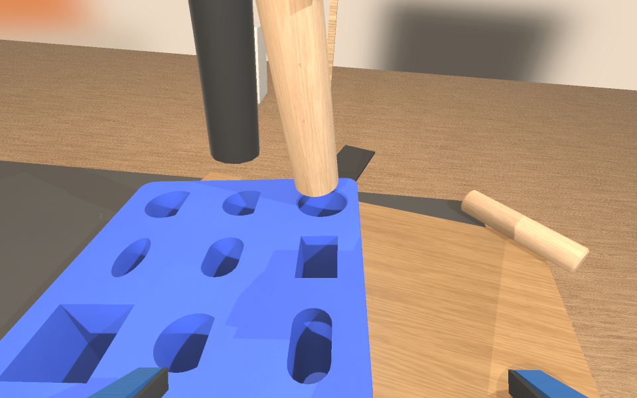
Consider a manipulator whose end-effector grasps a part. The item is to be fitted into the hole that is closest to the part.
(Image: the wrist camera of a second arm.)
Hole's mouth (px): (322, 201)
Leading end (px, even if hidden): (316, 183)
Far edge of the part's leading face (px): (316, 171)
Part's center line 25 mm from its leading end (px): (312, 151)
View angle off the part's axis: 46 deg
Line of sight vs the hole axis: 56 deg
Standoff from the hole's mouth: 11.8 mm
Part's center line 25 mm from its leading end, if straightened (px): (314, 146)
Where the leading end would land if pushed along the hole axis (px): (318, 199)
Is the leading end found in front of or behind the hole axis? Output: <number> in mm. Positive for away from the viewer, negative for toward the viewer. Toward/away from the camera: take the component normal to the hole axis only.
2.6
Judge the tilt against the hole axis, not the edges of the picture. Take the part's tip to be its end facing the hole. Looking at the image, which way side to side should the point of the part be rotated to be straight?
Left
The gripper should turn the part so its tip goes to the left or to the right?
So the tip goes to the left.
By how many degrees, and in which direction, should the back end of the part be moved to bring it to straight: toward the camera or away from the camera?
13°, away from the camera
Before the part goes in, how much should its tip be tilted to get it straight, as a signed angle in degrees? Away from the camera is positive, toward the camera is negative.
-13°
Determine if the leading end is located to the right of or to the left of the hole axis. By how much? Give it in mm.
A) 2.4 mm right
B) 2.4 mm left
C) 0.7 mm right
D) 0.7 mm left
B
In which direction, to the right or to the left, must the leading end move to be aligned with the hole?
Right
